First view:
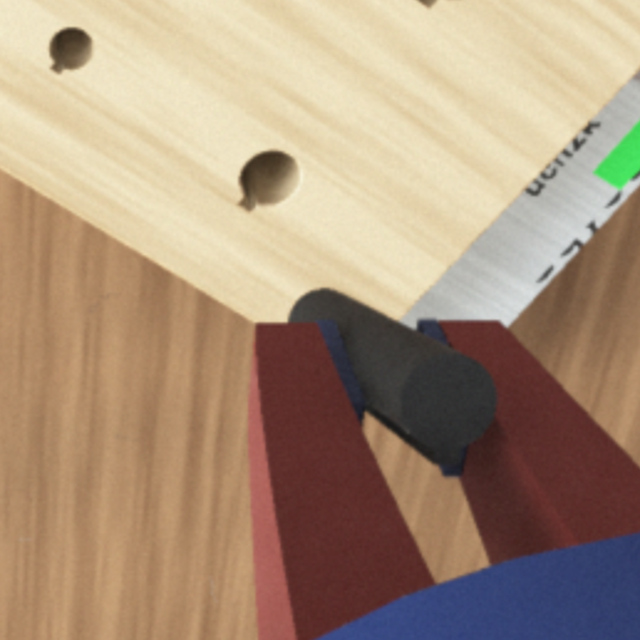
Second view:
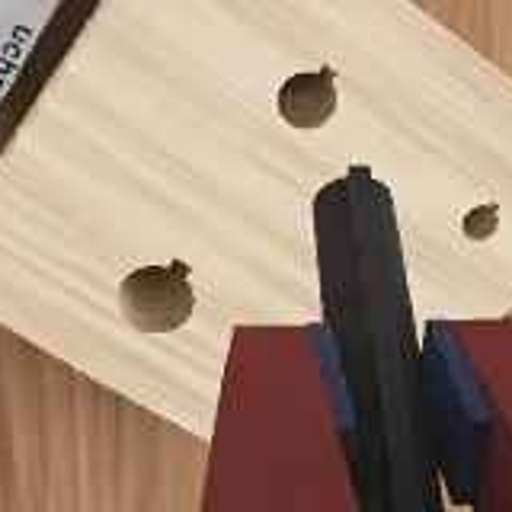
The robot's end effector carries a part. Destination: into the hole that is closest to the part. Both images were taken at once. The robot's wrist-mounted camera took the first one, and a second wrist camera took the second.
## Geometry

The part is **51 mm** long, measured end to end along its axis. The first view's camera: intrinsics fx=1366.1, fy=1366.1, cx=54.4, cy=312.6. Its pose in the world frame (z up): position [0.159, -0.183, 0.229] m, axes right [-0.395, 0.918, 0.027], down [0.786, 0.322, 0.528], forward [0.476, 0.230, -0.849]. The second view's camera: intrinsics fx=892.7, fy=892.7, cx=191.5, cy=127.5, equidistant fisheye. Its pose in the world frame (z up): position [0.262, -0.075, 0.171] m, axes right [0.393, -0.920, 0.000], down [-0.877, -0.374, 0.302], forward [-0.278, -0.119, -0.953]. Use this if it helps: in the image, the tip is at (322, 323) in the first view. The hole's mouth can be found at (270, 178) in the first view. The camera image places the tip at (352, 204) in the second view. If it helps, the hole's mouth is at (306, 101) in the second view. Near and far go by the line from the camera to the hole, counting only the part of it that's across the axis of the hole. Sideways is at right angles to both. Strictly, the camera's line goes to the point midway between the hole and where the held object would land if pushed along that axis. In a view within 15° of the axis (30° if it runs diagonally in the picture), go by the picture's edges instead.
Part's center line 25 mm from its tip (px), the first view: (375, 356)
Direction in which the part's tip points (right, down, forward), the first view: [-0.05, -0.14, 0.99]
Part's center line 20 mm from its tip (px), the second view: (371, 344)
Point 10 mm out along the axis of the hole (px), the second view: (314, 119)
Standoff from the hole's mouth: 43.9 mm
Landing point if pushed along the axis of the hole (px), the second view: (307, 101)
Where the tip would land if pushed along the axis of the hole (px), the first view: (270, 178)
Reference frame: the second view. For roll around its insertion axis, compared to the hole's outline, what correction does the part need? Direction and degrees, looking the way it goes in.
Clockwise 35°
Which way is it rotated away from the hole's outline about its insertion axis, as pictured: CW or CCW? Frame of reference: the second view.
CCW
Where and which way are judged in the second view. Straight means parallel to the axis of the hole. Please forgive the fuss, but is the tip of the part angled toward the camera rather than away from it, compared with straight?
Yes
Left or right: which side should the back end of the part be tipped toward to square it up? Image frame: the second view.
Right
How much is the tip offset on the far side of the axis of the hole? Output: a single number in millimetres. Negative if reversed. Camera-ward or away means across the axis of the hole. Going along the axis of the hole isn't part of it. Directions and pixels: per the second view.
0.1
